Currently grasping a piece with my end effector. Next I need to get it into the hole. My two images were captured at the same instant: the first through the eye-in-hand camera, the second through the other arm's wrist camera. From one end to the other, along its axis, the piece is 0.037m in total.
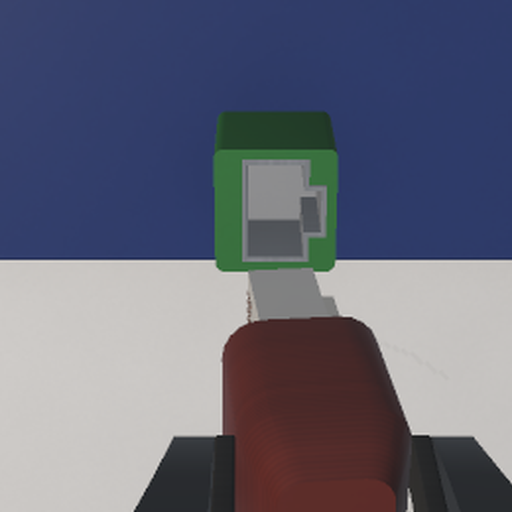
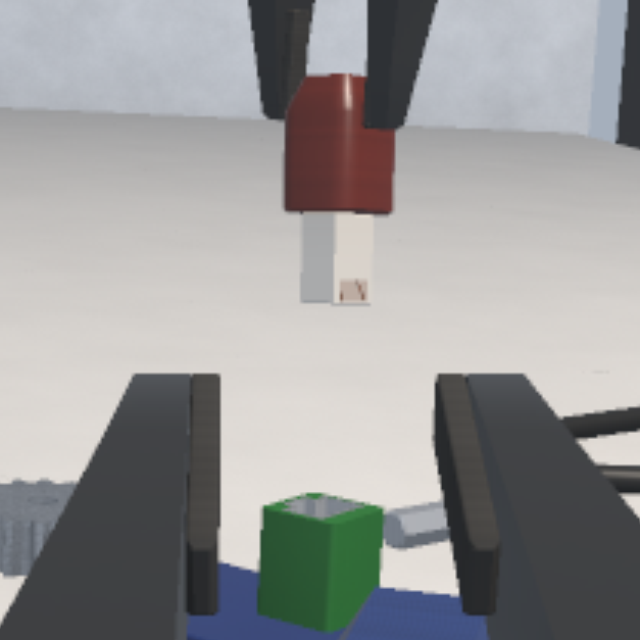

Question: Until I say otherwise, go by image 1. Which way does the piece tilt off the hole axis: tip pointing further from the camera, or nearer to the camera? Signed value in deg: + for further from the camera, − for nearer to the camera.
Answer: -5.8
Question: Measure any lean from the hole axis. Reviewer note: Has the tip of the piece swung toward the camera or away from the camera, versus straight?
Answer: The tip has swung 5.8° toward the camera.
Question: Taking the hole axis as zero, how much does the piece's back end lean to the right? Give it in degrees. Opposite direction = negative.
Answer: 5.9
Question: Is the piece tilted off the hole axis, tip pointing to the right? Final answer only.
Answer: no
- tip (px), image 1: [279, 318]
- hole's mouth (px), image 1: [275, 211]
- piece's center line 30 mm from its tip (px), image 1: [321, 484]
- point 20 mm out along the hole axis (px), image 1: [277, 267]
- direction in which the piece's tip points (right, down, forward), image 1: [-0.11, -0.54, 0.84]
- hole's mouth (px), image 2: [323, 507]
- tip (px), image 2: [336, 303]
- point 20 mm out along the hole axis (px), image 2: [330, 392]
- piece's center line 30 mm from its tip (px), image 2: [340, 123]
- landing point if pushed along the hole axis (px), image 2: [324, 507]
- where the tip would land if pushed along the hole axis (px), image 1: [275, 211]
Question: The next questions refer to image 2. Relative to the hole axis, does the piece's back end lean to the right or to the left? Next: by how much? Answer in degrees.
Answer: left, 2.1 deg
